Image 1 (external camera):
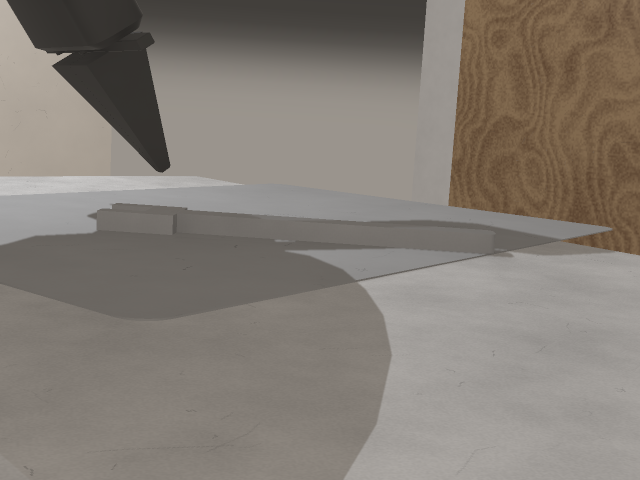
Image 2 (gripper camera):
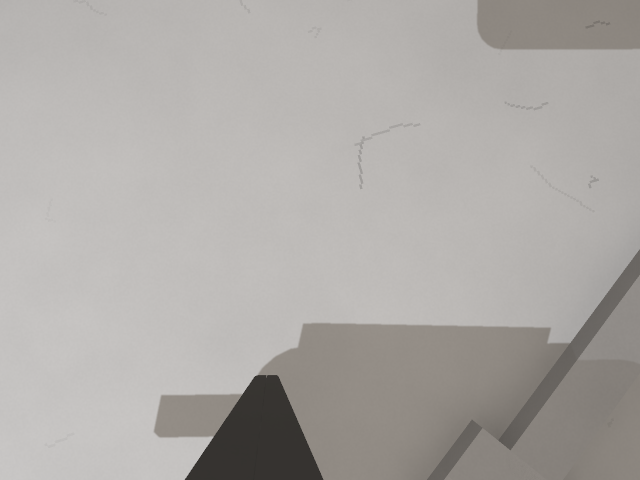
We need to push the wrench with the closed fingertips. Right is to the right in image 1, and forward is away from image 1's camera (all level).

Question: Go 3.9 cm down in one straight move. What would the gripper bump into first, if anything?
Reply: The table
